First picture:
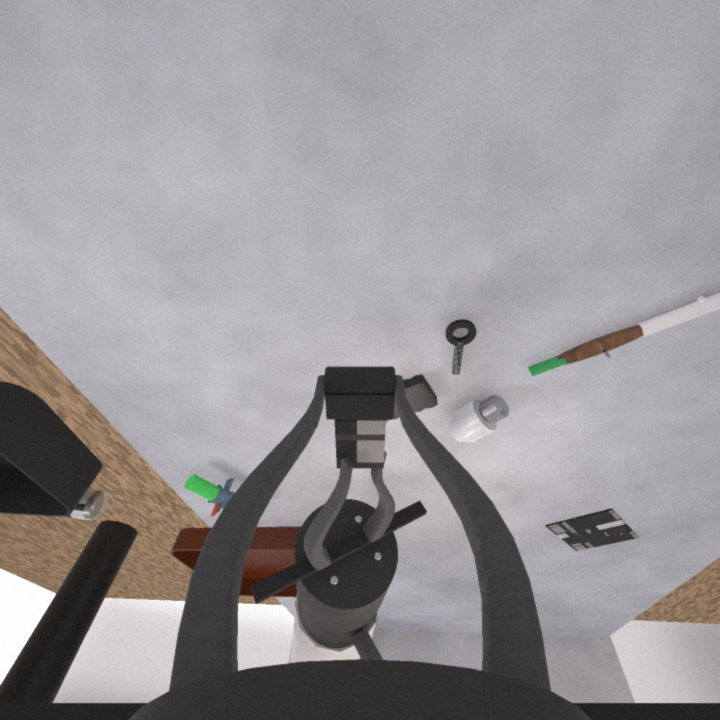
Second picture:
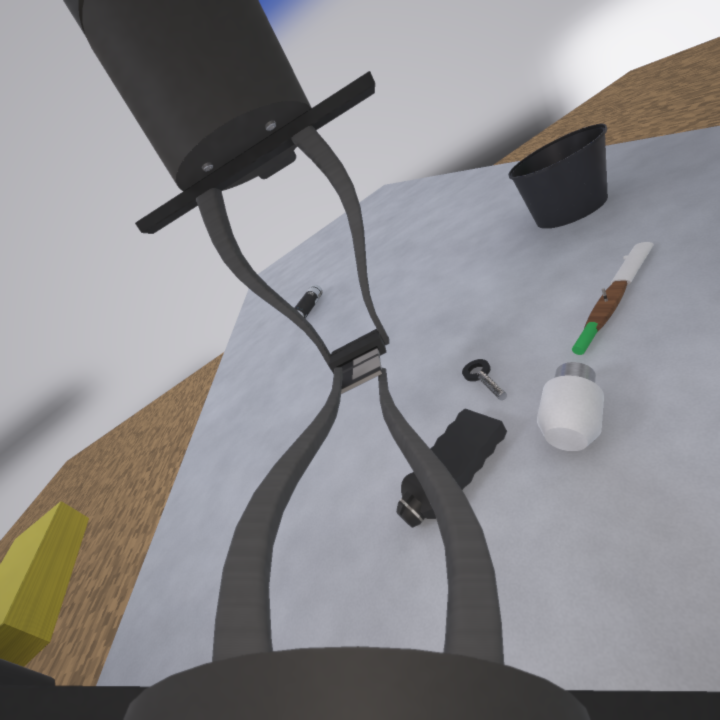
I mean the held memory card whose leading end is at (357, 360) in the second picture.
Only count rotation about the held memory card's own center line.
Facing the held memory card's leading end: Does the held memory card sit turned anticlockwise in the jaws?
no
